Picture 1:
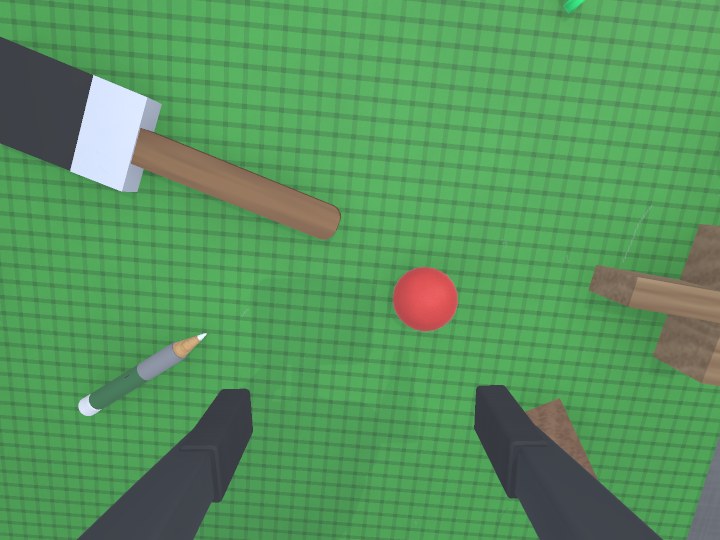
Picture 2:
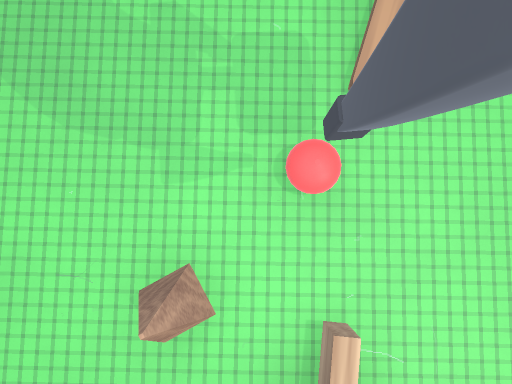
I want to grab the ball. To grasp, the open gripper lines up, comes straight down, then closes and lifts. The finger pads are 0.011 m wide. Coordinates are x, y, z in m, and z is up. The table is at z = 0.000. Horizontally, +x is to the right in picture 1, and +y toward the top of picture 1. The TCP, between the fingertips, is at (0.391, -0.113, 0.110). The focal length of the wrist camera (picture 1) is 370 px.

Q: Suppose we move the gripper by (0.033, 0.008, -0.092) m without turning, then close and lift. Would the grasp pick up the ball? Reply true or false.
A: true

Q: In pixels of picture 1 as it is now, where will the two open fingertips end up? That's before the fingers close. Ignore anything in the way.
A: (367, 293) and (486, 291)

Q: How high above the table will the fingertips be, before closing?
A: 0.018 m

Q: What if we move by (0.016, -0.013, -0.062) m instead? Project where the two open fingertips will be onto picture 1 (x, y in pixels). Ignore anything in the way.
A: (330, 357) and (466, 355)

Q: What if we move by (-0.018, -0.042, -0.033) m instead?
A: (234, 462) and (392, 460)

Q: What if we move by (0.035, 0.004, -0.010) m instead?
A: (380, 379) and (585, 377)
